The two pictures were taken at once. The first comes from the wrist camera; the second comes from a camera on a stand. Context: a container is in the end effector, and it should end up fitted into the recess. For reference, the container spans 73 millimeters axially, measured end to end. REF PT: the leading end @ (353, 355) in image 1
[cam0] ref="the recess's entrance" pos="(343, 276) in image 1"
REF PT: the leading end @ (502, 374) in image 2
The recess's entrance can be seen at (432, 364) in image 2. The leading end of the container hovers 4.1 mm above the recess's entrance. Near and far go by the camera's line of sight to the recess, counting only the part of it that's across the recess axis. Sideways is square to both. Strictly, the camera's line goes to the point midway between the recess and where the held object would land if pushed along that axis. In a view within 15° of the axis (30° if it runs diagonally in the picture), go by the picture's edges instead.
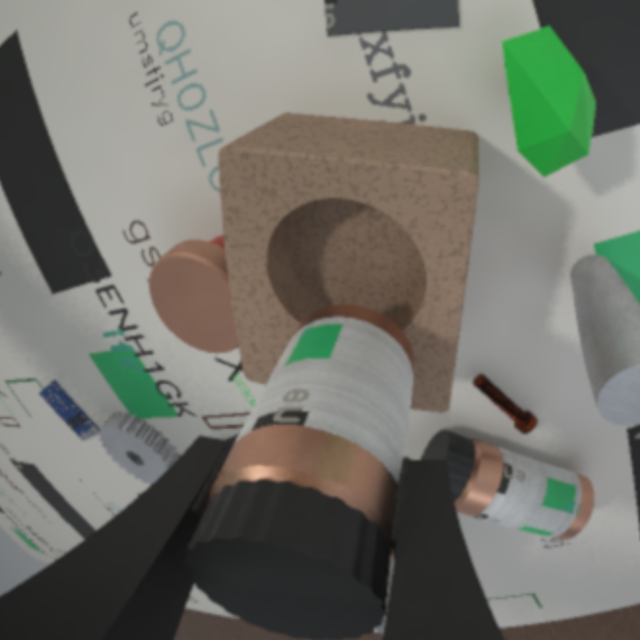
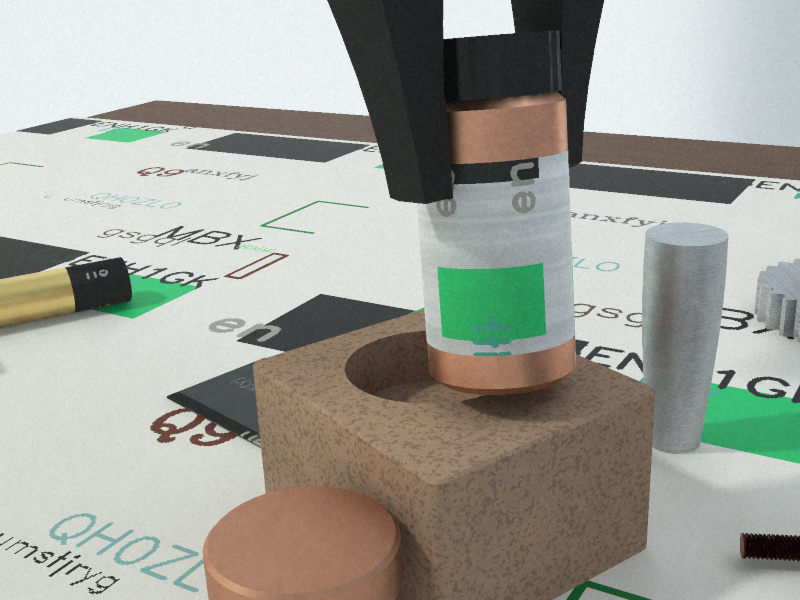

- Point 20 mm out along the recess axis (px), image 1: (321, 322)
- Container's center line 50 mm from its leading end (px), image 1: (311, 494)
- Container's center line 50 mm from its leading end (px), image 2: (489, 150)
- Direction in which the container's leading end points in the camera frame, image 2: [0.08, 0.97, 0.24]
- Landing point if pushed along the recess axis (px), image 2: (502, 390)
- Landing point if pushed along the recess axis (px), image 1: (356, 346)
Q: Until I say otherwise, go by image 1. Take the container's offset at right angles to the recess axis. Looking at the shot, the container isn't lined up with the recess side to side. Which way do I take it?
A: Left
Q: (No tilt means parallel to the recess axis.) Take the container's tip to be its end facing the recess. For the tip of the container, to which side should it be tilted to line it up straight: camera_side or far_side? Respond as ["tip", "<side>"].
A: ["tip", "camera_side"]
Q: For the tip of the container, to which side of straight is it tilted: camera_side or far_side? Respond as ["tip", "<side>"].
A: ["tip", "far_side"]
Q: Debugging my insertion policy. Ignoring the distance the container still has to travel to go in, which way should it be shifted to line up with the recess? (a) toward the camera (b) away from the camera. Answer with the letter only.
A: a
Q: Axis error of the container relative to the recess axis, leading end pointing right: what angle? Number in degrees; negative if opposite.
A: 0
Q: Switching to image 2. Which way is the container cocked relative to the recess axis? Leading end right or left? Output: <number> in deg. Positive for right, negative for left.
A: +3
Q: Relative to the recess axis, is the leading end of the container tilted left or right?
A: Right
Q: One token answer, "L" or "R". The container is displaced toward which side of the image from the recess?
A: R
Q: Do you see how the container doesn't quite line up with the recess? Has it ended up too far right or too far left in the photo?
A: It's ended up too far right.
